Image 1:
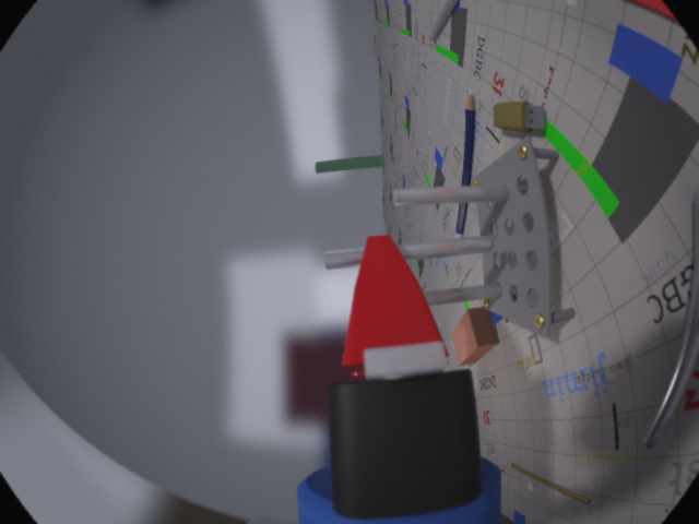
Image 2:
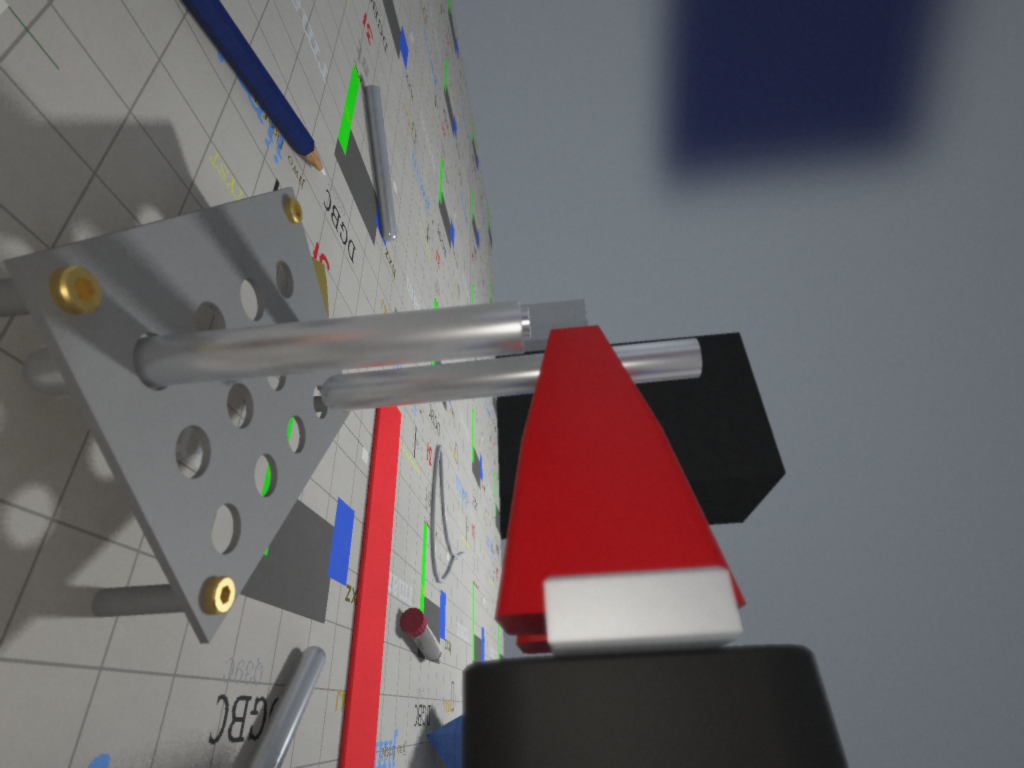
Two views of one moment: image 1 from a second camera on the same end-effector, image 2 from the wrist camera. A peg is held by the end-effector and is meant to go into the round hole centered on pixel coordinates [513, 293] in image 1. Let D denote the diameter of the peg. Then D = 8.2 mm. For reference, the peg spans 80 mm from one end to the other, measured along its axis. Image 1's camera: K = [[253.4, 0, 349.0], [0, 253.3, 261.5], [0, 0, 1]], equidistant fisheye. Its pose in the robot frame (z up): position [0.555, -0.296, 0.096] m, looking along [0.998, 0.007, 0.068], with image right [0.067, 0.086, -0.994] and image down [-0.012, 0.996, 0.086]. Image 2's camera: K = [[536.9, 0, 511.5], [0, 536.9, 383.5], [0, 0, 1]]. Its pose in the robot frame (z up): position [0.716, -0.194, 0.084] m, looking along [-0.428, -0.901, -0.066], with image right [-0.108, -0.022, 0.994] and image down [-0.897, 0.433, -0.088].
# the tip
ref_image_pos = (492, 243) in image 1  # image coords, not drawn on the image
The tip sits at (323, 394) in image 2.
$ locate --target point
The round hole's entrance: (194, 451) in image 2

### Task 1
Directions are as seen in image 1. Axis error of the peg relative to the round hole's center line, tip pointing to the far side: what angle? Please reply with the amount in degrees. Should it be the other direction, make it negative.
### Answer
-1

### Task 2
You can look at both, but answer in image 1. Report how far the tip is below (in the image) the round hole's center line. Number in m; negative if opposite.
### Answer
-0.0260

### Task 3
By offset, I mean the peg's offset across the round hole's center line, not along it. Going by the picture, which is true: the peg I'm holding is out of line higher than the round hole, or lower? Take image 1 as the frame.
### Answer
higher

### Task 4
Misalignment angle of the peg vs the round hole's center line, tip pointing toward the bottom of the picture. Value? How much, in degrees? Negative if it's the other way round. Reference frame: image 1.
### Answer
-1

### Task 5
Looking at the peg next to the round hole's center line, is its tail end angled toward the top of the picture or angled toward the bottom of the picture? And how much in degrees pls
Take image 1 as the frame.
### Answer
Down, 1°

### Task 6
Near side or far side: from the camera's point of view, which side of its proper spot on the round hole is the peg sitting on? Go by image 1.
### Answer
Near side

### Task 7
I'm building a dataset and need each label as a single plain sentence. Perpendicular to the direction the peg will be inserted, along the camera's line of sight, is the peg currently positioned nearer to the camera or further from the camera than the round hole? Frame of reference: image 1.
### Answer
It is positioned nearer to the camera.

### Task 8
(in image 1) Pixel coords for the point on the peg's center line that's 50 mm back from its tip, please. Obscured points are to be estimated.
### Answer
(392, 253)

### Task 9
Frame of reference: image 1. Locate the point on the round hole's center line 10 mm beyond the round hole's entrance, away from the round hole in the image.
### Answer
(497, 296)

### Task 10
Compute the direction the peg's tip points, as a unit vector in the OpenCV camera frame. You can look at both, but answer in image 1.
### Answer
[0.99, -0.10, -0.09]

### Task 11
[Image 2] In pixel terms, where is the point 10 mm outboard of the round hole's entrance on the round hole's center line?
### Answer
(248, 447)

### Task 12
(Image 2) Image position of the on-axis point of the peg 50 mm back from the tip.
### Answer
(549, 372)

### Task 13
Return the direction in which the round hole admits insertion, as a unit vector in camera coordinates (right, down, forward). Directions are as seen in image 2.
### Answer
[-0.99, 0.09, 0.07]

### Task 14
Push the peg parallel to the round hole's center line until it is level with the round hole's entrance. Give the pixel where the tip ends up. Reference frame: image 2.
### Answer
(265, 399)

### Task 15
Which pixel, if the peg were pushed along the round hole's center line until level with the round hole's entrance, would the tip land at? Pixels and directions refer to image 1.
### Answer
(514, 241)
